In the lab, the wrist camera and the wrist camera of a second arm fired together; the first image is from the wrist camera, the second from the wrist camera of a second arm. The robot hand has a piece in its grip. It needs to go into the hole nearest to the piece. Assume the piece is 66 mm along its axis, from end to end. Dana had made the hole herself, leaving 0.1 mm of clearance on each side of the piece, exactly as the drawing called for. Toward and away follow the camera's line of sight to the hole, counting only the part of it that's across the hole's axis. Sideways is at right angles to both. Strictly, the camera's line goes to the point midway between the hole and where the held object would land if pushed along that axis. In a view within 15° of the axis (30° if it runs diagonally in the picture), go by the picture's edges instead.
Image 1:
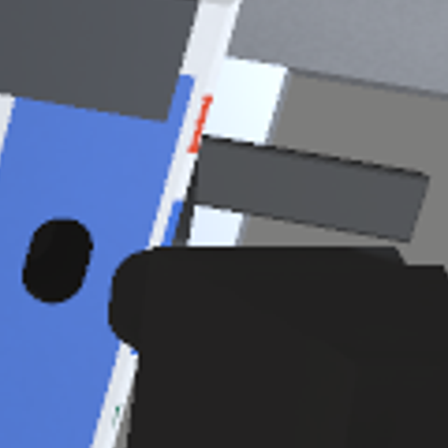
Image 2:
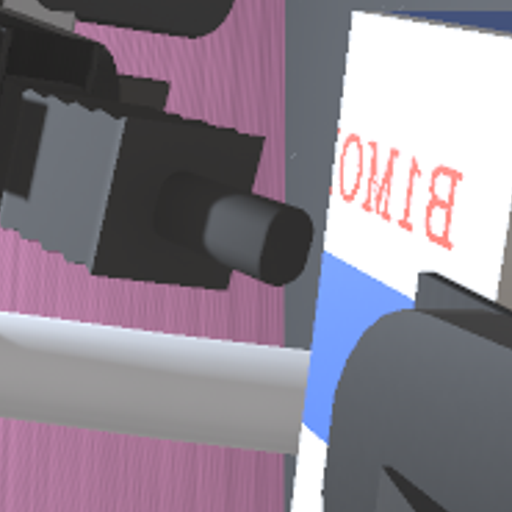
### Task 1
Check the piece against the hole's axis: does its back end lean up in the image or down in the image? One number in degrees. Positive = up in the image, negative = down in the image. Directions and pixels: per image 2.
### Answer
-6
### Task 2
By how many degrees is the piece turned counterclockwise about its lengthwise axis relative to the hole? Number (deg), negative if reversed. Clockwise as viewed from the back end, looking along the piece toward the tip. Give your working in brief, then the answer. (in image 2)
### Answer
Across its tip, its midline runs from (276, 286) to (297, 208)
Matched to the hole, that would run from (282, 286) to (291, 207)
So it's rolled about 9° counterclockwise
Final answer: 9
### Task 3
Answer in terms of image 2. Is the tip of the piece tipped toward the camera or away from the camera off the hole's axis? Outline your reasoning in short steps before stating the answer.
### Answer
Tip at (286, 247)
50 mm back along its center line: (33, 151)
If it were straight, that would be at (120, 149)
The difference has a component of 74.6 px toward the camera
At about 8.81 px/mm, that's 74.6 / 8.81 = 8.5 mm
Its back end leans asin(8.5 / 50) = 10° that way, so its tip points away from the camera
Final answer: Away
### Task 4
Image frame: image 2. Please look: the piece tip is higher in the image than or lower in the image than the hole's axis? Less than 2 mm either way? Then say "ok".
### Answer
ok
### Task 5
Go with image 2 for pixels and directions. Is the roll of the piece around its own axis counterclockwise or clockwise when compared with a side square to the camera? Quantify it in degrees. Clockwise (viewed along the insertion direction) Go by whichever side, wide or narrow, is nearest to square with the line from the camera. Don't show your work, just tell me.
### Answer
Clockwise, 12 degrees
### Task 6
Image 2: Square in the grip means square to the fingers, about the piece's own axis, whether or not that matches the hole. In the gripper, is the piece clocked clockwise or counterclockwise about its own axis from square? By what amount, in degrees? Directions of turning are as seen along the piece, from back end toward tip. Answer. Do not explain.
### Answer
0 degrees
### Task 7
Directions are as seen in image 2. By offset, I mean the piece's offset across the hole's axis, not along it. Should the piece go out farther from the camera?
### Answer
Yes
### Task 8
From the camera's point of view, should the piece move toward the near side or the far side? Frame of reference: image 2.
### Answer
Toward the far side.
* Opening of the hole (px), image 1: (57, 260)
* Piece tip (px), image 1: (141, 296)
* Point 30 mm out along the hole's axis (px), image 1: (127, 349)
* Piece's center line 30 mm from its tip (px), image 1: (358, 429)
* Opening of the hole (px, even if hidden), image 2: (423, 333)
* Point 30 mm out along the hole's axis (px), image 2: (265, 239)
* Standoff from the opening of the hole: 19.3 mm
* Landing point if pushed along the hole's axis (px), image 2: (392, 310)
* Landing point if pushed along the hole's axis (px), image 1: (94, 245)
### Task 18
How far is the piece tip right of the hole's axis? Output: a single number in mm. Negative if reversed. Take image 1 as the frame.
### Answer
2.5
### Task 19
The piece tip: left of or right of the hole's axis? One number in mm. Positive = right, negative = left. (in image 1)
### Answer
2.5
